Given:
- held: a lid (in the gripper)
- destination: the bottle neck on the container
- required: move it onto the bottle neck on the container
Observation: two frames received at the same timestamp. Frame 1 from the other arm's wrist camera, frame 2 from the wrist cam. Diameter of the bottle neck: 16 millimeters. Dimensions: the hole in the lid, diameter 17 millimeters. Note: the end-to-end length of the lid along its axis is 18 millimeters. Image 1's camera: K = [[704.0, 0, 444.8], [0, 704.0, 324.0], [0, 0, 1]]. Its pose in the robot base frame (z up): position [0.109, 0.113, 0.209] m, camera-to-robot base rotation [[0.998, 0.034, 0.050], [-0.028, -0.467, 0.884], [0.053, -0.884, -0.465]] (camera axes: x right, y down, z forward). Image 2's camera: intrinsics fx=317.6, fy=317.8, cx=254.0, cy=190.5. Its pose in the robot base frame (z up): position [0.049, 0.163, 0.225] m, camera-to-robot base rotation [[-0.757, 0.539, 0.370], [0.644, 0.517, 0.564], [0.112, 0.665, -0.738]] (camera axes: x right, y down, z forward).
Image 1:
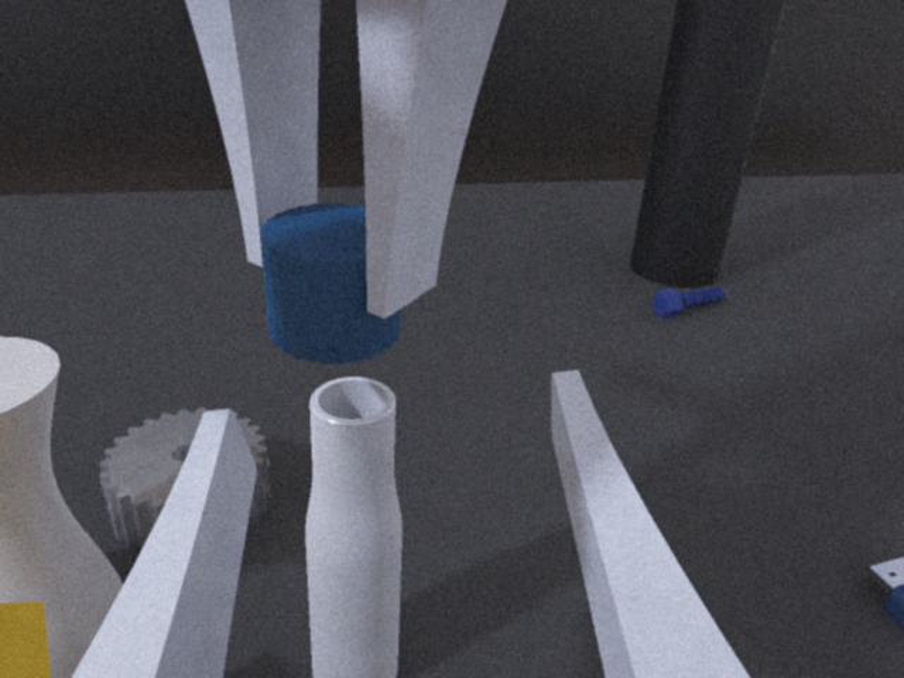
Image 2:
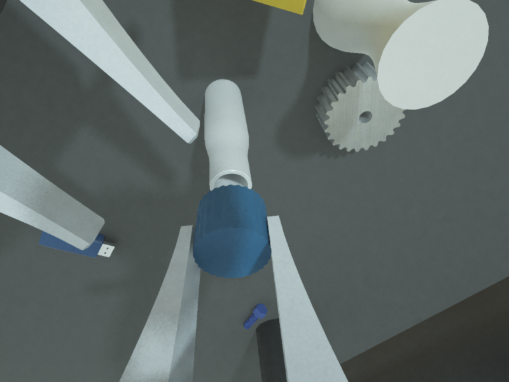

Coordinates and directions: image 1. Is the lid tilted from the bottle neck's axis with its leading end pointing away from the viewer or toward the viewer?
Away

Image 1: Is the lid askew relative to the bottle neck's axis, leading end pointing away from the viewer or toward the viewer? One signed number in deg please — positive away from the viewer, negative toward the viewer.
4

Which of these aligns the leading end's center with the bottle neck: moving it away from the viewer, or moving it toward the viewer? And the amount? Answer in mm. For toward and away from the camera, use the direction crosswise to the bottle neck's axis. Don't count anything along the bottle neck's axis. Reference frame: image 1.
Away, 3 mm
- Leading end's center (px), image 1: (335, 326)
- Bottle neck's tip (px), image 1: (353, 398)
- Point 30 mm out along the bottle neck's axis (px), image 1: (351, 250)
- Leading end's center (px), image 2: (232, 211)
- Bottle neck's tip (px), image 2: (231, 187)
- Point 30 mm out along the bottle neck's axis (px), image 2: (236, 250)
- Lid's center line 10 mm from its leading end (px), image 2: (232, 233)
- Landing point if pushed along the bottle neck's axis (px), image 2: (229, 178)
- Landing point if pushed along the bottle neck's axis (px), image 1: (337, 409)

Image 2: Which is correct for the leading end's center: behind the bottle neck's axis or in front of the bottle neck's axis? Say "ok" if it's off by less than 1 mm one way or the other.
In front
